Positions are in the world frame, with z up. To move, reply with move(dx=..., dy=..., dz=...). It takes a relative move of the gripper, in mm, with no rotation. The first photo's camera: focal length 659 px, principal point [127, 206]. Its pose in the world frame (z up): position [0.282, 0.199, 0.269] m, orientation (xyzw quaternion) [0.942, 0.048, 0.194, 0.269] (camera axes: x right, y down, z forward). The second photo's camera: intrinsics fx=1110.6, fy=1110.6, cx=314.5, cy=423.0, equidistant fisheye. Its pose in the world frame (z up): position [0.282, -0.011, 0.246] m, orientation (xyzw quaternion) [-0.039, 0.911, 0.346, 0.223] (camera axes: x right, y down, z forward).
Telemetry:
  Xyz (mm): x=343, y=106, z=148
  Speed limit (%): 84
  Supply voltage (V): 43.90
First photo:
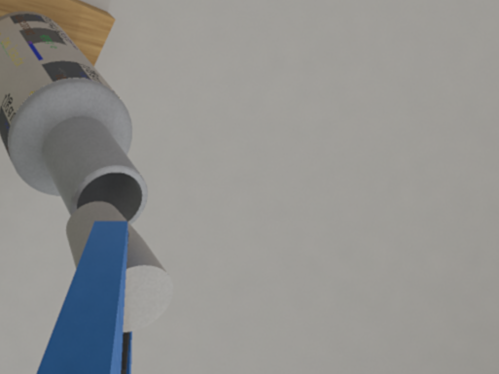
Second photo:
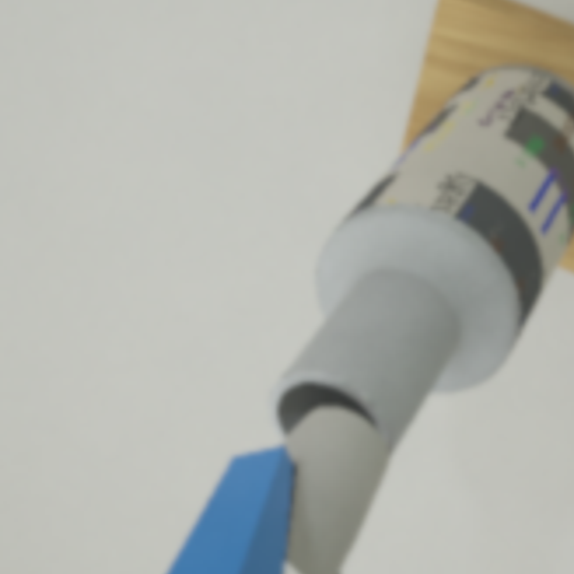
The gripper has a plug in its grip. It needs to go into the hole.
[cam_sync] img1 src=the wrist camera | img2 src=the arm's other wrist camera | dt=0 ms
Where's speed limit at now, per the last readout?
84%

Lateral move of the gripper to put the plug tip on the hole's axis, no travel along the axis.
move(dx=6, dy=3, dz=0)
